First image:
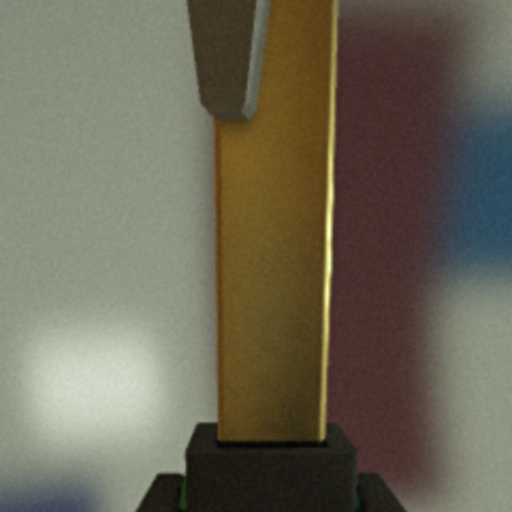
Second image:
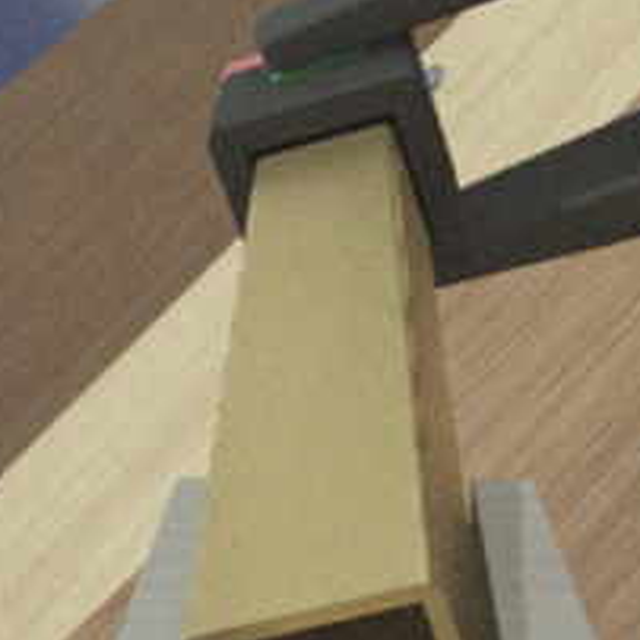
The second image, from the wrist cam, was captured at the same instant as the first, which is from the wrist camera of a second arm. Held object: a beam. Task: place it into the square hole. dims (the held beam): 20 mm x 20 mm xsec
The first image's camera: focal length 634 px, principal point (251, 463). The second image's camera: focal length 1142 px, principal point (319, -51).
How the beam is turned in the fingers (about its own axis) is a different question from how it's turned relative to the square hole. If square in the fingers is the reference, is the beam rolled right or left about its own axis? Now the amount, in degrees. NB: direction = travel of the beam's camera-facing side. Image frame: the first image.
right, 17°
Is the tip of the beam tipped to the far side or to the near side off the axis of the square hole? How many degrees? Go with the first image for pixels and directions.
0°
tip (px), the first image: (269, 429)
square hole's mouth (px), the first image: (268, 436)
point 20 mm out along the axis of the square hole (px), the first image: (269, 334)
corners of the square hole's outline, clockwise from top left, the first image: (216, 425), (317, 425), (330, 448), (211, 448)
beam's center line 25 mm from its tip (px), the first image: (270, 300)
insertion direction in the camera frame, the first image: [0.00, 0.97, 0.25]
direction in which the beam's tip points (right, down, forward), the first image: [0.00, 0.97, 0.25]
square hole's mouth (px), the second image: (341, 200)
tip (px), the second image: (342, 203)
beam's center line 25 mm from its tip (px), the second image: (343, 305)
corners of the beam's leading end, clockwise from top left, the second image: (253, 160), (390, 122), (430, 245), (296, 281)
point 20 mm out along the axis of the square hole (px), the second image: (341, 277)
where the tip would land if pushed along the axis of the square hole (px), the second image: (342, 198)
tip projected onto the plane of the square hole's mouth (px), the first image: (269, 436)
